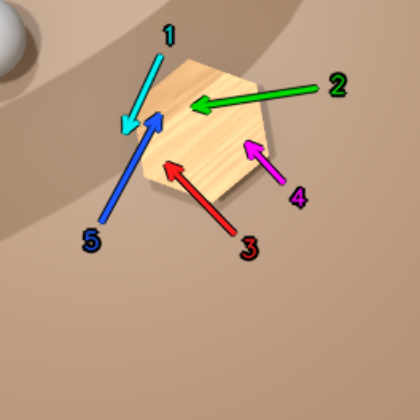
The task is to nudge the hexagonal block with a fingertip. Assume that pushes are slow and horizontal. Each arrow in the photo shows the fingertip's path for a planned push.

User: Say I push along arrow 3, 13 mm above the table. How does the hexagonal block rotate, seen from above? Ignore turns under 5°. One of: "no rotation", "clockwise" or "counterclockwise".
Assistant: clockwise
